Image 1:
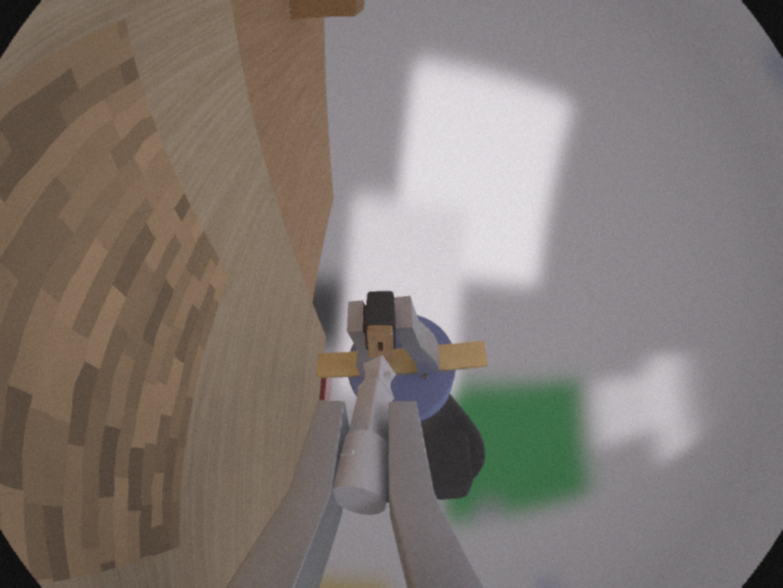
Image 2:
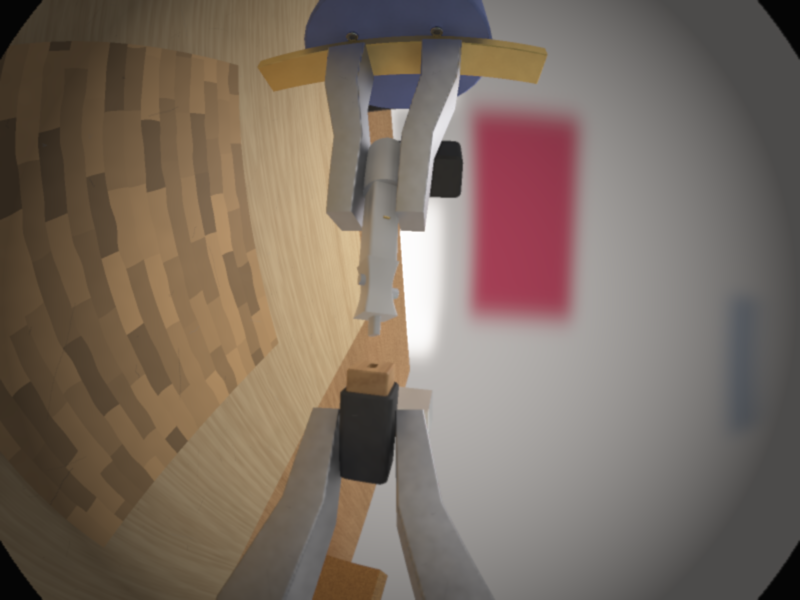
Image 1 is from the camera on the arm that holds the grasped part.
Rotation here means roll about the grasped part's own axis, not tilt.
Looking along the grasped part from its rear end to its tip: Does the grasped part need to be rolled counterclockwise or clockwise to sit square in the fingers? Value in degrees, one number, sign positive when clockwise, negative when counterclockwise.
30
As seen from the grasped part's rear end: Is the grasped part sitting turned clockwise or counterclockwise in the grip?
counterclockwise
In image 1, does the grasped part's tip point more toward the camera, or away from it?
away
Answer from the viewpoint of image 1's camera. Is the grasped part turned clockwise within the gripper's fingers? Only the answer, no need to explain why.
no
